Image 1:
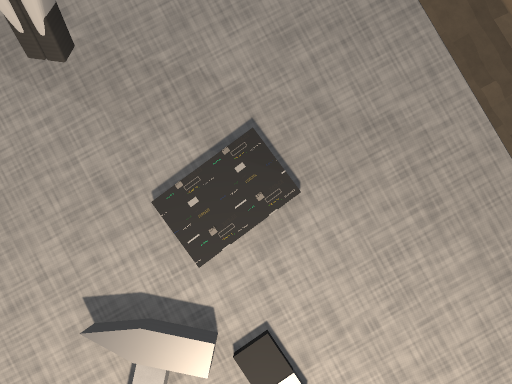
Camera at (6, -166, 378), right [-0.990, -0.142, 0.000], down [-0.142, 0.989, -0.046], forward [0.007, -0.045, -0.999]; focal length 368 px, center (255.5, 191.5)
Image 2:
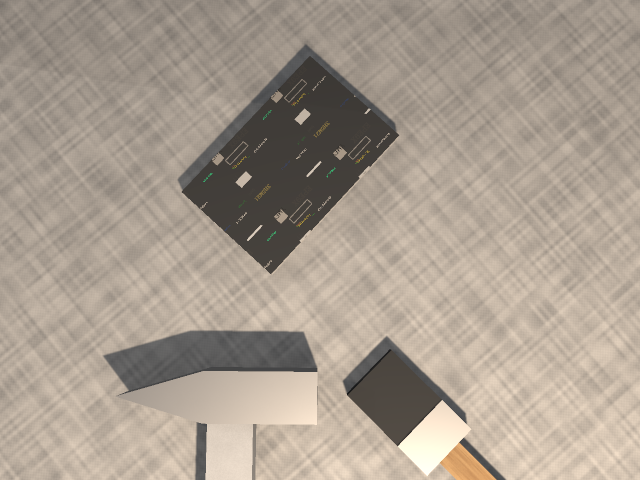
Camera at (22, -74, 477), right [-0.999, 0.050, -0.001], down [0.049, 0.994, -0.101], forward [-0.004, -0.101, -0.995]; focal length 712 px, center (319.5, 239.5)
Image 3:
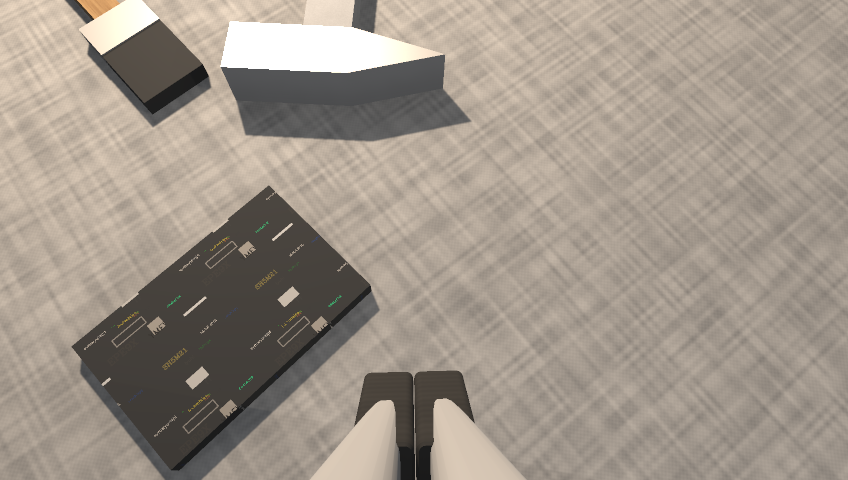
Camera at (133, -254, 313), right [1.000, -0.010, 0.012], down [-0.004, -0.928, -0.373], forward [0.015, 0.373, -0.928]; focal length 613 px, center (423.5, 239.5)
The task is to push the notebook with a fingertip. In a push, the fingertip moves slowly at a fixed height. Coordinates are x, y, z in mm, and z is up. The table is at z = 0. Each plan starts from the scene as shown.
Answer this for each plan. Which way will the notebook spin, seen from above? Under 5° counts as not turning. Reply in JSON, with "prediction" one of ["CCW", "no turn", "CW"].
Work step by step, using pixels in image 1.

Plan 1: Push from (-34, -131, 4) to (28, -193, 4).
Center of mass: (226, 197)
Path: (289, 248) to (238, 178)
Looking along the push, its line passes 21 mm right of the center of mass.
Pushing on the right turns it counterclockwise.
Answer: {"prediction": "CCW"}

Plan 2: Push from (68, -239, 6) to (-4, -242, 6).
Center of mass: (226, 197)
Path: (206, 129) to (275, 135)
Looking along the push, its line passes 67 mm left of the center of mass.
Pushing on the left turns it clockwise.
Answer: {"prediction": "CW"}
